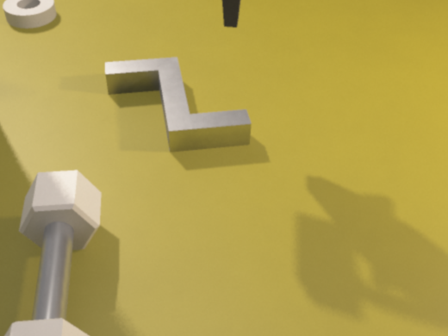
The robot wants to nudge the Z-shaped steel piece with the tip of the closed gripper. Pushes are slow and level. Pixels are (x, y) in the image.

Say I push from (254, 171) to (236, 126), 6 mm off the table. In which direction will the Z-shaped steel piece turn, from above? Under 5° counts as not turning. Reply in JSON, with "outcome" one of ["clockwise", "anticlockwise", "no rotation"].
{"outcome": "anticlockwise"}

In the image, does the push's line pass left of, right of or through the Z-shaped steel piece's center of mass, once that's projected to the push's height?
Right of it

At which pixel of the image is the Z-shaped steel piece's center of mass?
(173, 101)

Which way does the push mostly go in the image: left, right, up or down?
up
